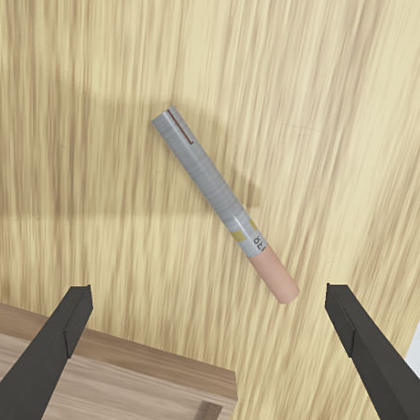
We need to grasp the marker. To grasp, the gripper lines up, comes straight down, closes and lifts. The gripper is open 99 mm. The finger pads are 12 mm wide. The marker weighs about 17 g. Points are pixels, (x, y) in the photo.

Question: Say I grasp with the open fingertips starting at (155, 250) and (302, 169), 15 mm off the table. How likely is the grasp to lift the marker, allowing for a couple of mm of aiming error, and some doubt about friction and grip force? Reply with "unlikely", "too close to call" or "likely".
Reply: unlikely
